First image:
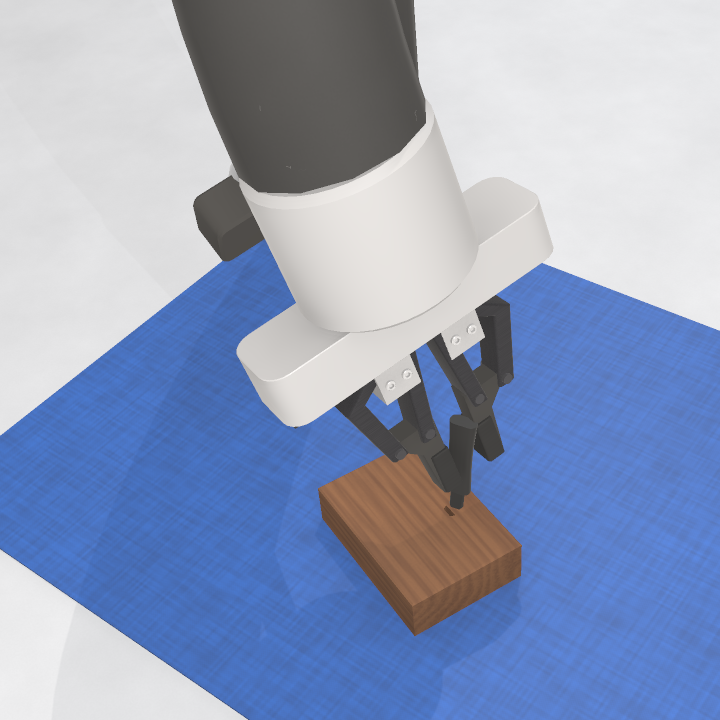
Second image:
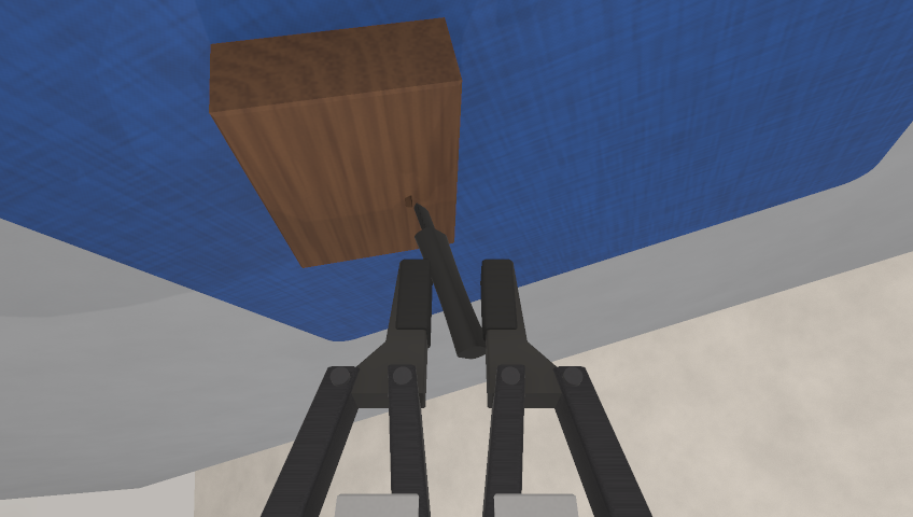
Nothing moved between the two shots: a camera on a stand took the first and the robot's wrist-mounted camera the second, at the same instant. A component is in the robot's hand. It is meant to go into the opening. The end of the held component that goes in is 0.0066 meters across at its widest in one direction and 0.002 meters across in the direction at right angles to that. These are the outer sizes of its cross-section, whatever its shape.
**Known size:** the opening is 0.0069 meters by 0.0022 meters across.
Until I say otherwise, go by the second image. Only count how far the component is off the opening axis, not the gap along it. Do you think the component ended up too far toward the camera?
No
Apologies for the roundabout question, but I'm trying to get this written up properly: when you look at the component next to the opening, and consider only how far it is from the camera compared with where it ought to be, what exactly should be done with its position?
Move it closer to the camera
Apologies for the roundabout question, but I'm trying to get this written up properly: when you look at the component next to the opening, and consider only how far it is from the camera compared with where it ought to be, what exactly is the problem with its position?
It's too far from the camera
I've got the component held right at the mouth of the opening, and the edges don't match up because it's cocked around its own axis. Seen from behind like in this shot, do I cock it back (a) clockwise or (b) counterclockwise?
a
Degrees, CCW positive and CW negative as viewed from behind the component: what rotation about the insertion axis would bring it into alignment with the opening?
-32.3°
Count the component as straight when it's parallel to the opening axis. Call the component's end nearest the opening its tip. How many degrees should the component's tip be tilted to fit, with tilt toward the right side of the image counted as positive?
7.9°
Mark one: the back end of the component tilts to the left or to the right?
right
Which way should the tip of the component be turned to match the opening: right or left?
Right
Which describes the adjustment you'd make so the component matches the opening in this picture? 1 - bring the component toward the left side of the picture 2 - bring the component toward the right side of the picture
1
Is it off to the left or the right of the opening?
right
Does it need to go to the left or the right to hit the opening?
left
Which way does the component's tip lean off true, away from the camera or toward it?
Away
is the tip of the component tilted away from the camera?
yes
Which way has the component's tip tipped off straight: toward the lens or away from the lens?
Away from the lens, by 1.7°.
